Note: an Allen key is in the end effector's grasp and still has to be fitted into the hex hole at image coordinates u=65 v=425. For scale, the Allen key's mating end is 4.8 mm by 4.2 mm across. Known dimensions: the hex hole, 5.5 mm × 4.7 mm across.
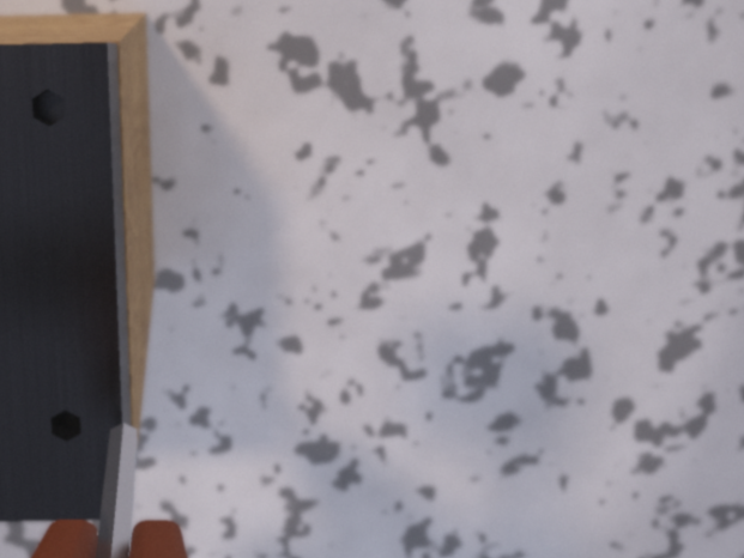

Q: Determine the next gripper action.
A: Tilt the Allen key's back end 3° left and 8° to the near side, pivoting on its leading end. Move the Allen key 9 mm left and 2 mm to the far side. Then guide it straight in.
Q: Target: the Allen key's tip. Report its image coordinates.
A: [124, 435]
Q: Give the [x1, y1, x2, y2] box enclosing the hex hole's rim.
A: [50, 410, 80, 440]
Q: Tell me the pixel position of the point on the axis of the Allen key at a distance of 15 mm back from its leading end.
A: [118, 491]
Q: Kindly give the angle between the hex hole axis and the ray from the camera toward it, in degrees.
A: 24
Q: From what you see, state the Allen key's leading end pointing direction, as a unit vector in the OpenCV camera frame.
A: [-0.02, -0.38, 0.92]
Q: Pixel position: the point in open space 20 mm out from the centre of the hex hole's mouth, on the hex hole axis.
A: [47, 481]
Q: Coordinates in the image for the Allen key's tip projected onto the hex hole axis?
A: [62, 435]
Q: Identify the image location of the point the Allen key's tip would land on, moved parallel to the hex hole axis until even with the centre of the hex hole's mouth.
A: [125, 425]
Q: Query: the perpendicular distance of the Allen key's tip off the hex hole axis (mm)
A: 10
